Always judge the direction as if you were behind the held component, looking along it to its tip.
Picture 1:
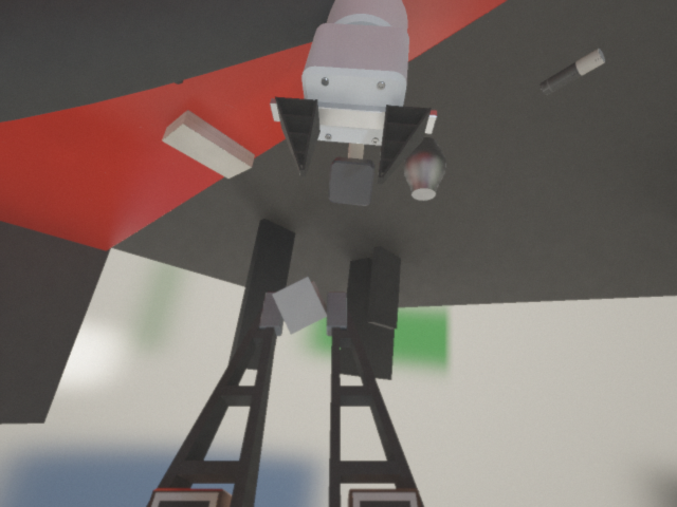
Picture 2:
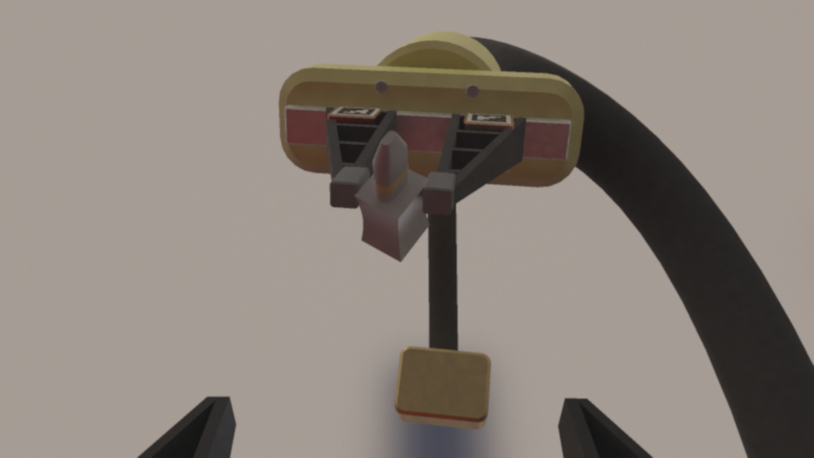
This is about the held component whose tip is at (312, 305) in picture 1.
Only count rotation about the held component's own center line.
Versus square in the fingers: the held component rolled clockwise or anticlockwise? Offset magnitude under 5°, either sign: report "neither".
anticlockwise
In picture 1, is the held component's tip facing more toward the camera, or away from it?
away
